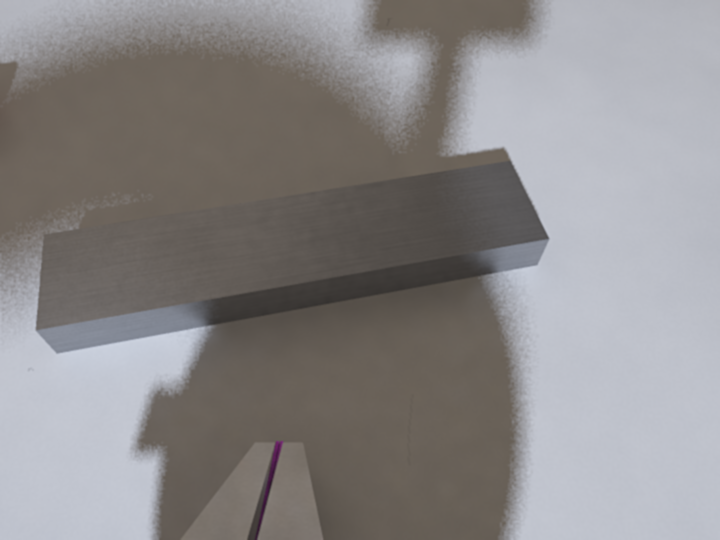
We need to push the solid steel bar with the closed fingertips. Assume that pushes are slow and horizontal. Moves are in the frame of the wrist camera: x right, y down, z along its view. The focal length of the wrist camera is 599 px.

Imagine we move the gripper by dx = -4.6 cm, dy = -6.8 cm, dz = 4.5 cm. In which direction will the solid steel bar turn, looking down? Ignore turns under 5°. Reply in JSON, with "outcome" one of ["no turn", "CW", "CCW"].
{"outcome": "CW"}

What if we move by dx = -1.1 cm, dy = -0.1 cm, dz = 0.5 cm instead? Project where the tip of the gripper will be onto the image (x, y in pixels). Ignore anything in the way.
[236, 442]
